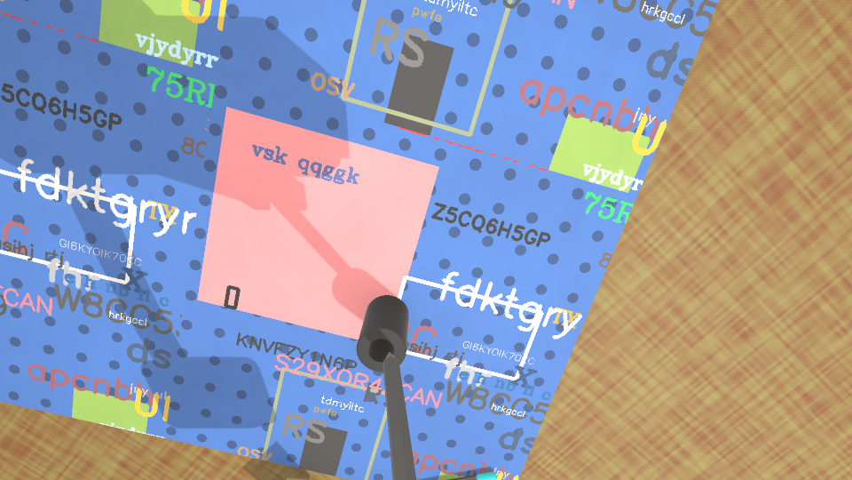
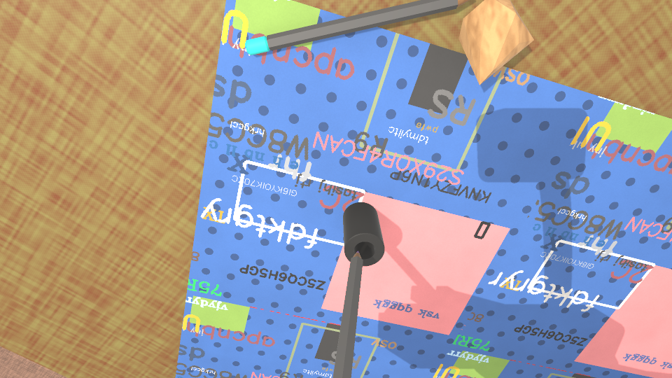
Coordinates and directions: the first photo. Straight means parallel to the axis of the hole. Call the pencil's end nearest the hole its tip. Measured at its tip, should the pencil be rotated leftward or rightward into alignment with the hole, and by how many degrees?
Rightward, 8°

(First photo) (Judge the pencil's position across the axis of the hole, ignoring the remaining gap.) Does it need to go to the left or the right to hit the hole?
left
